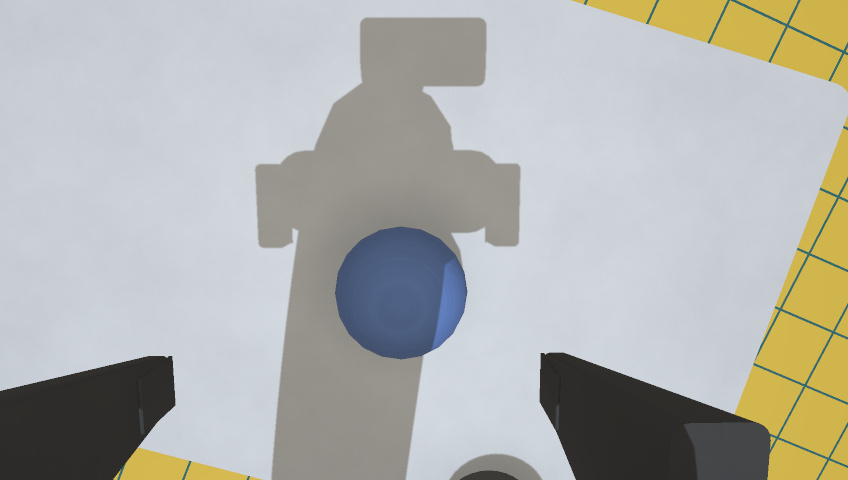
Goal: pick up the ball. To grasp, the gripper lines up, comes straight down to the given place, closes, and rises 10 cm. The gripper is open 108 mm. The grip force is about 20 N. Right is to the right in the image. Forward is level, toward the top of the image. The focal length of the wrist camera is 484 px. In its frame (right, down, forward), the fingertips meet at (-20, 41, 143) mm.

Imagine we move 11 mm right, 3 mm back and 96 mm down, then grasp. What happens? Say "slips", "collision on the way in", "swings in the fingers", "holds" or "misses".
slips
